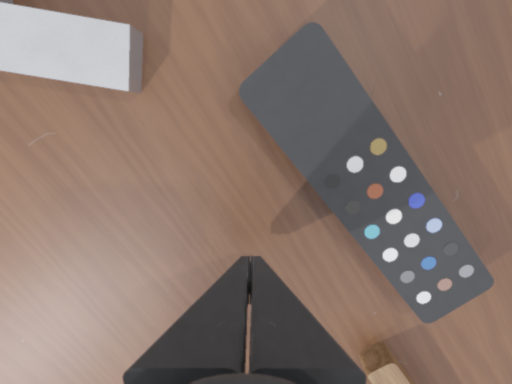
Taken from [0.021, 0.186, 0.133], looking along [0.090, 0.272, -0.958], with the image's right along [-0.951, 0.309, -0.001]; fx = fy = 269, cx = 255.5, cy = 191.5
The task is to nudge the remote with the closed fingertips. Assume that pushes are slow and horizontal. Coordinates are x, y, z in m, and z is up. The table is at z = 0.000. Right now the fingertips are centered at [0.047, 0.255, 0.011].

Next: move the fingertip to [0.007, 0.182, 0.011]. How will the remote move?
It slides, and turns clockwise by about 15° (seen from above).
